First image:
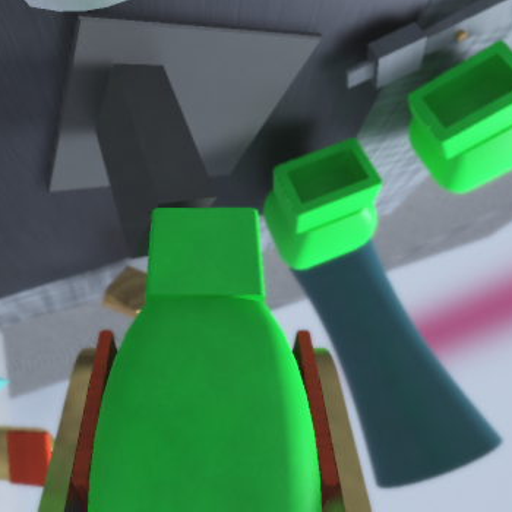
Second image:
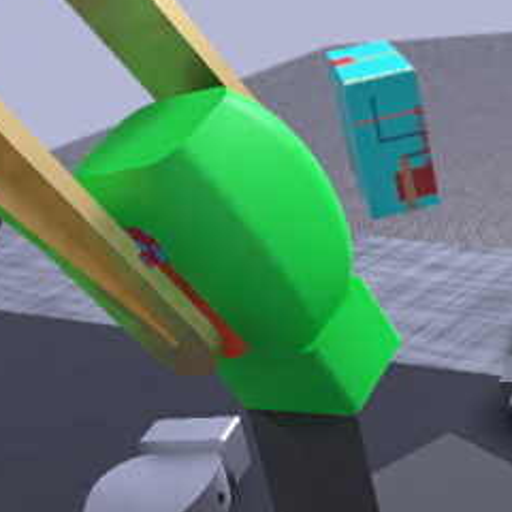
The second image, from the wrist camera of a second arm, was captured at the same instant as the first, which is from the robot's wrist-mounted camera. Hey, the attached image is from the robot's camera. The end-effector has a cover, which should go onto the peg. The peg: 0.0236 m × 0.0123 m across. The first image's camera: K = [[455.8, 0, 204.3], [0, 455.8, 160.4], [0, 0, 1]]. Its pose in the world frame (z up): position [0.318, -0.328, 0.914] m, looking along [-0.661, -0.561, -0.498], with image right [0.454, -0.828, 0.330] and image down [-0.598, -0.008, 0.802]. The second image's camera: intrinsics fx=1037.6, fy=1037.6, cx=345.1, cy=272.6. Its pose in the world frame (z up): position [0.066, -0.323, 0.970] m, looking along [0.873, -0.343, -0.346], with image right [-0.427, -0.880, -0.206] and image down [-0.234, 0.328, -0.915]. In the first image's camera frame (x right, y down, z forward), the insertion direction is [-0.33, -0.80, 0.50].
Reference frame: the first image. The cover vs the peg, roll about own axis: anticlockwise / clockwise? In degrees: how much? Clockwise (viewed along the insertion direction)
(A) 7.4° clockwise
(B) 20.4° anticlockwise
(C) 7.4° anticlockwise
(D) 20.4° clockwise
B
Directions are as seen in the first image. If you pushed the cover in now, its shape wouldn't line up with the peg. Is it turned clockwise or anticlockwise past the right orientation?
It's turned anticlockwise past it.
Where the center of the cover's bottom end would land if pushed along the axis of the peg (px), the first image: (197, 226)
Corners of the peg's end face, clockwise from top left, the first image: (159, 203), (216, 196), (180, 250), (130, 259)
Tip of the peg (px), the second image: (299, 409)
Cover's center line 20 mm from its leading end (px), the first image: (204, 344)
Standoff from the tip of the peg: 4.9 mm
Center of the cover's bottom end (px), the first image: (204, 246)
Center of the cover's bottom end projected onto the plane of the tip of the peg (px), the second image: (326, 396)
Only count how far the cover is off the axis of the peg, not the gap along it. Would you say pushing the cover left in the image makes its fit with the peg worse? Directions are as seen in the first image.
No
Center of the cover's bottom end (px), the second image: (321, 375)
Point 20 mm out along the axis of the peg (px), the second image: (276, 318)
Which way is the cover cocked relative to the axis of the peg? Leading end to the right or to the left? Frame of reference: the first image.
Right
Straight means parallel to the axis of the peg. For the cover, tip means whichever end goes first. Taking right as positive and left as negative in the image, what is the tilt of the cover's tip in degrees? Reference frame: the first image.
18.3°
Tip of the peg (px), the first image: (171, 229)
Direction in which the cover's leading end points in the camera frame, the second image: [0.47, 0.73, 0.49]
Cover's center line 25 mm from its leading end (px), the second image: (256, 283)
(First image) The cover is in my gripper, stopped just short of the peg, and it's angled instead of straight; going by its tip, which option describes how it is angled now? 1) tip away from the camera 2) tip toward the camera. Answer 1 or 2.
1
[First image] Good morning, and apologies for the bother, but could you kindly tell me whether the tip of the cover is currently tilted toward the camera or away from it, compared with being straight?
Away
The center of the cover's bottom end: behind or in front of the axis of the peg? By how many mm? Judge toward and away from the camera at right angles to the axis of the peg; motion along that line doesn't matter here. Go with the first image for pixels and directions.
3.2 mm behind
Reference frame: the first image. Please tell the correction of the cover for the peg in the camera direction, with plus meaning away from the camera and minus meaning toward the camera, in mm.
-3.2 mm
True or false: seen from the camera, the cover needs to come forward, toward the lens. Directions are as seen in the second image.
True
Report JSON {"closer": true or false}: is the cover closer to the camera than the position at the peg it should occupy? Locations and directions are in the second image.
{"closer": false}
